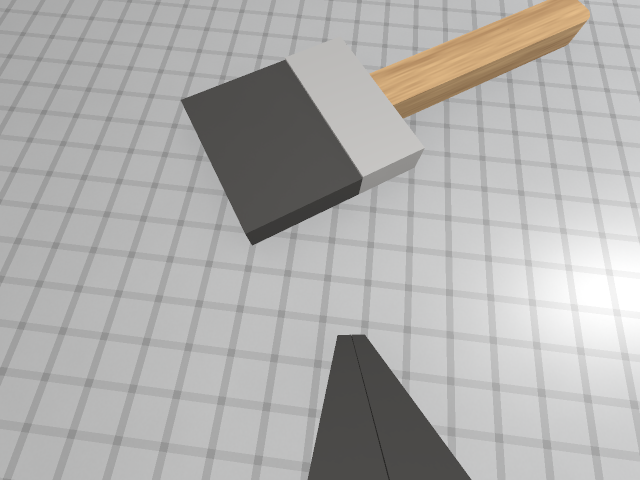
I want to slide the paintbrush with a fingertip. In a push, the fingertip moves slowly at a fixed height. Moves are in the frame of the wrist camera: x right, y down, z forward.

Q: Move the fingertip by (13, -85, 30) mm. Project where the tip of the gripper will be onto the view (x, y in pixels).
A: (375, 115)

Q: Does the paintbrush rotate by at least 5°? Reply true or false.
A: false
